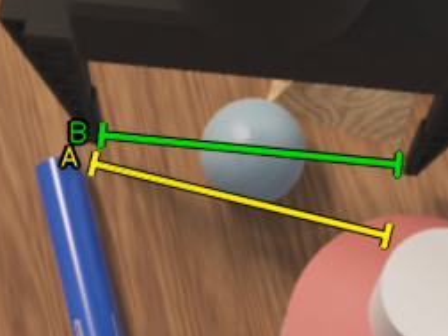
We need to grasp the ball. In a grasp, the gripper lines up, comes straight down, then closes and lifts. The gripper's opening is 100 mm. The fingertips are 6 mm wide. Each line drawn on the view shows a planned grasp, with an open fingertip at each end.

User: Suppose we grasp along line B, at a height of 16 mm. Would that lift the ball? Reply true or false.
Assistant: true
